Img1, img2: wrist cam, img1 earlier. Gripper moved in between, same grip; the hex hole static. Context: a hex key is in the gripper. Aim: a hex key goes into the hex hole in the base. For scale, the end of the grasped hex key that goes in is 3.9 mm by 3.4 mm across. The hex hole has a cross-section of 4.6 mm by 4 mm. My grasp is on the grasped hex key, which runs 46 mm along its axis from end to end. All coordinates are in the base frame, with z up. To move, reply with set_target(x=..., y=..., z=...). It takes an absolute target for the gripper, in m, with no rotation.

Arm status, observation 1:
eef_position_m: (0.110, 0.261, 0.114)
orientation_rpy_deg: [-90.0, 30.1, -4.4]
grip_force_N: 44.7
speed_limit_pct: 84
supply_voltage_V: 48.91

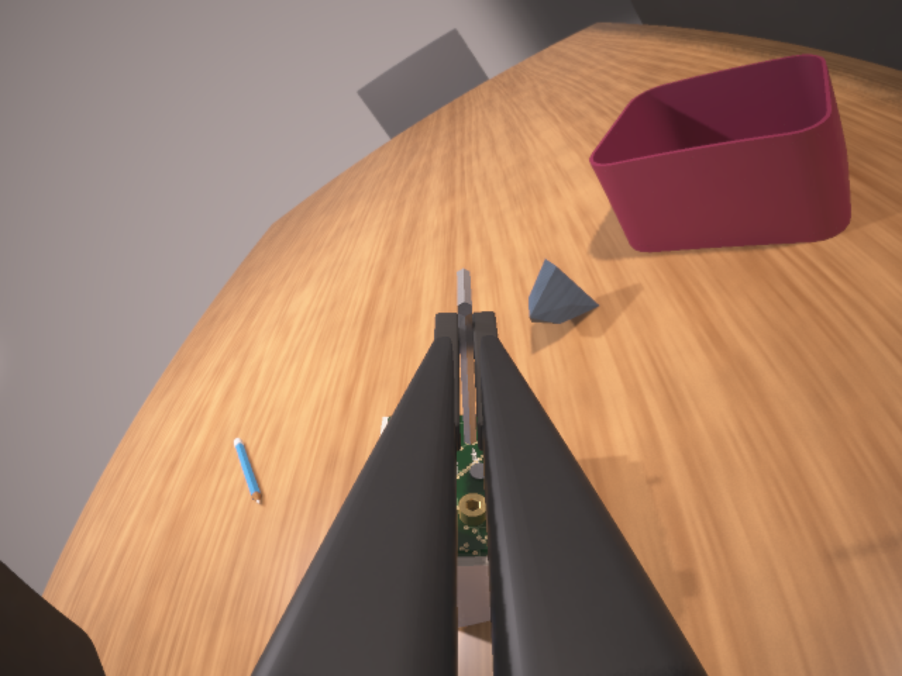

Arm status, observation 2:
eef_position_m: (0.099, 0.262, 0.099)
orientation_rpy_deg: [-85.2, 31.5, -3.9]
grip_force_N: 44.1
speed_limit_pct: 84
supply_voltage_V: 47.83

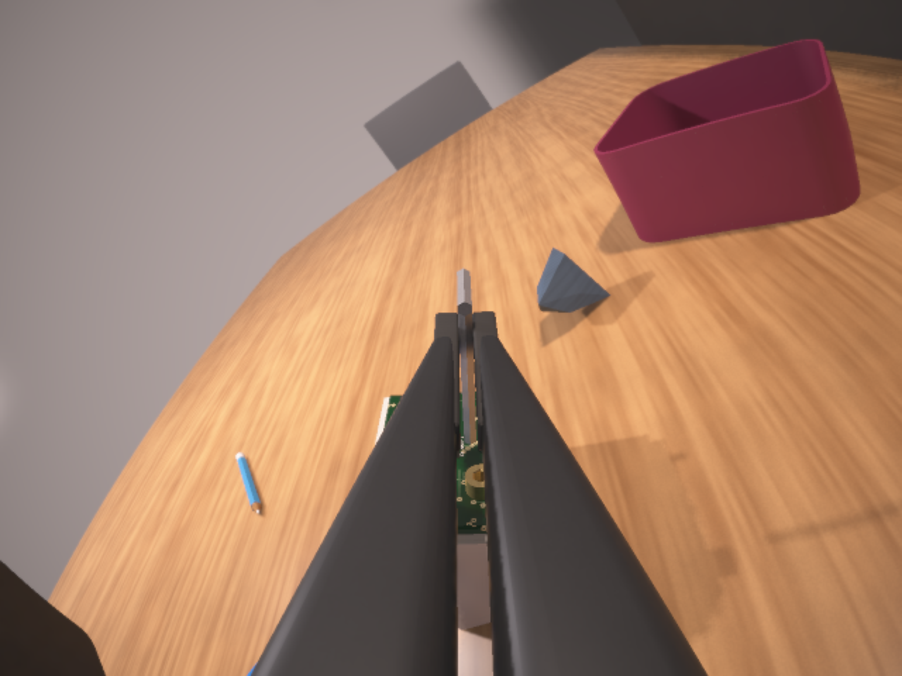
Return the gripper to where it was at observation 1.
set_target(x=0.110, y=0.261, z=0.114)
